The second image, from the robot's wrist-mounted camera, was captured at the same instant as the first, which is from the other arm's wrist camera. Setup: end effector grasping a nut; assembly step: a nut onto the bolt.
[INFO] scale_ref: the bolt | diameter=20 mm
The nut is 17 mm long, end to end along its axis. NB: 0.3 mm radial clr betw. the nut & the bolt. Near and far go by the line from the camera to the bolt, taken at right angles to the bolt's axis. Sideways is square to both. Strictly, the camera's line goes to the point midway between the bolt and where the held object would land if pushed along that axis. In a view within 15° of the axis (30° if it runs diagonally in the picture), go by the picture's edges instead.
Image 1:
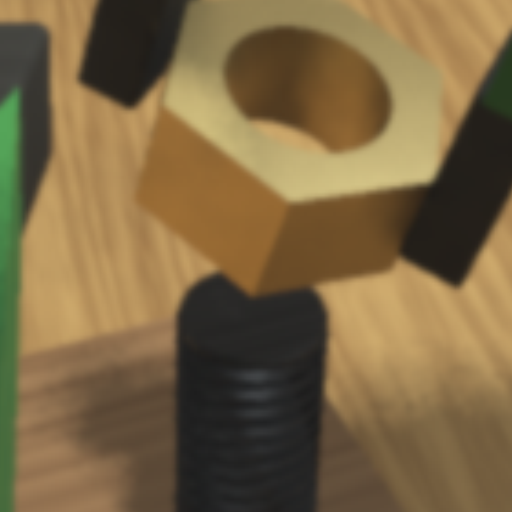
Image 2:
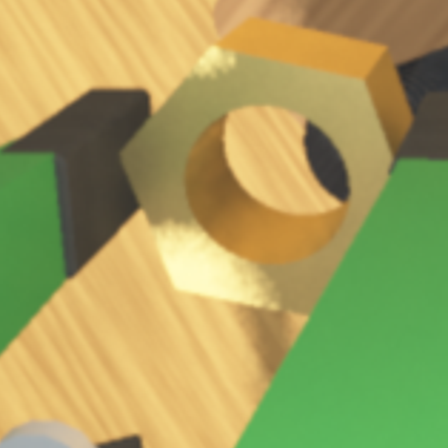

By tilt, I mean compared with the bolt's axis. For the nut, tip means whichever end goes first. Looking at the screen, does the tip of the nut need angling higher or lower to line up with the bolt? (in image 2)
Lower
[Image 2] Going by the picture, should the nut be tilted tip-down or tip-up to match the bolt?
tip-down
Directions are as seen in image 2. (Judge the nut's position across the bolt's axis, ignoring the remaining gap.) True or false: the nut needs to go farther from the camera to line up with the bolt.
True
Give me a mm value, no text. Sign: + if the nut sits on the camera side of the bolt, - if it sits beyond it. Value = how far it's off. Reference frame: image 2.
1.9
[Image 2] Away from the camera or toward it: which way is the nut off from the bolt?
toward
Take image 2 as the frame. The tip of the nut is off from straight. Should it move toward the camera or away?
toward
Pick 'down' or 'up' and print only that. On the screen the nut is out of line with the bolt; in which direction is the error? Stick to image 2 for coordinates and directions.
up
